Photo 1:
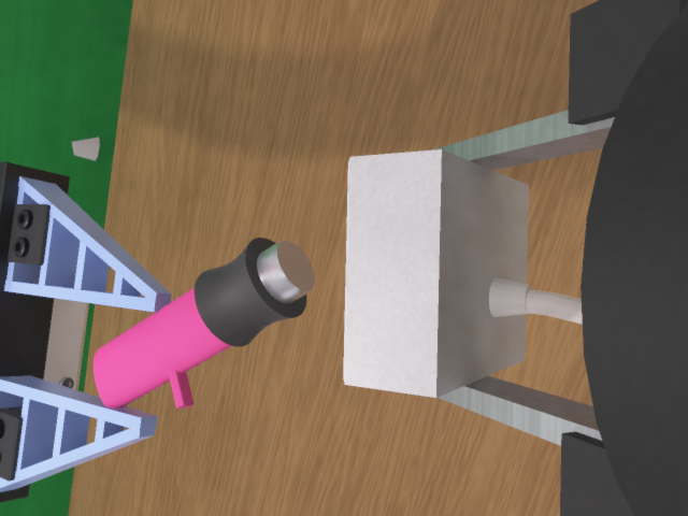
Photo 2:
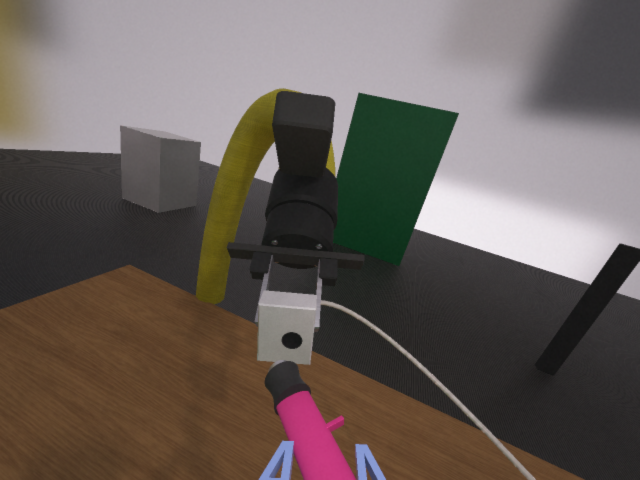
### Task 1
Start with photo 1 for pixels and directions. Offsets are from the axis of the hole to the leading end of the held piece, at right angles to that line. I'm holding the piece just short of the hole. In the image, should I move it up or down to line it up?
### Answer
down

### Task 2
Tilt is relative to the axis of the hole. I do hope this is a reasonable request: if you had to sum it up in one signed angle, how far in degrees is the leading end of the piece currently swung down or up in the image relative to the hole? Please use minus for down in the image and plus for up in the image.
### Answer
+27.9°

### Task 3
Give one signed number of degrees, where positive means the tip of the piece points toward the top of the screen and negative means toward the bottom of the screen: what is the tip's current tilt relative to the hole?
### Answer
27.9

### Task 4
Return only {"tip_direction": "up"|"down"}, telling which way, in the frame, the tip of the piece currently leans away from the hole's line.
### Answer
{"tip_direction": "up"}

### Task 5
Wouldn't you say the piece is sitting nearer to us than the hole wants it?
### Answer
Yes

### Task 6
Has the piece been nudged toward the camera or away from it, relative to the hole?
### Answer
Toward it

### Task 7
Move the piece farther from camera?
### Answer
Yes
